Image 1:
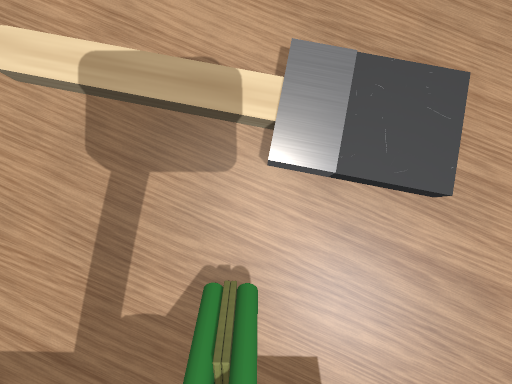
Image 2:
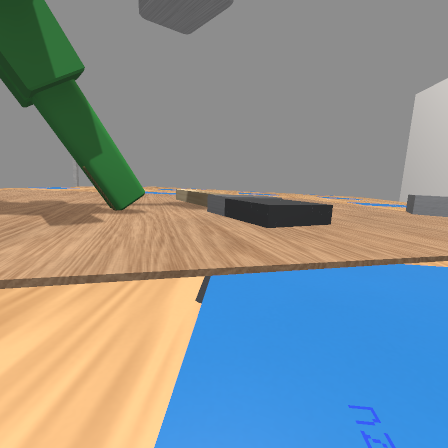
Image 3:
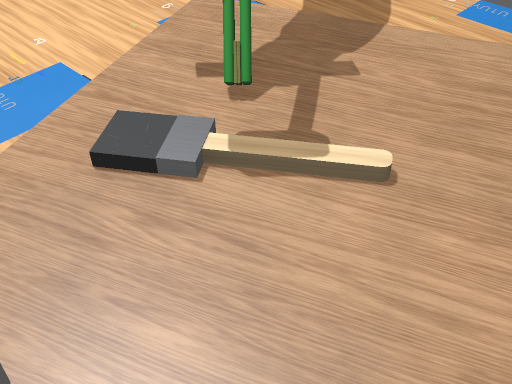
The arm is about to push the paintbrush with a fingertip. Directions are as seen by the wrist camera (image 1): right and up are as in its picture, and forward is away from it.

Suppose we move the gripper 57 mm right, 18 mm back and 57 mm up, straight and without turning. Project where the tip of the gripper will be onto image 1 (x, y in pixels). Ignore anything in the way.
[400, 145]

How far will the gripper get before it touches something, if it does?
All the way
